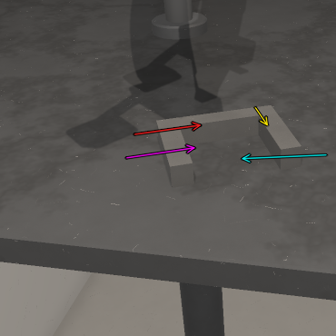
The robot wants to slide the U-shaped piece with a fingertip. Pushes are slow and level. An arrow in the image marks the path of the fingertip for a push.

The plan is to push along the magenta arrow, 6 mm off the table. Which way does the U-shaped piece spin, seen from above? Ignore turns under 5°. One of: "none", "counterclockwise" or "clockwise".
none
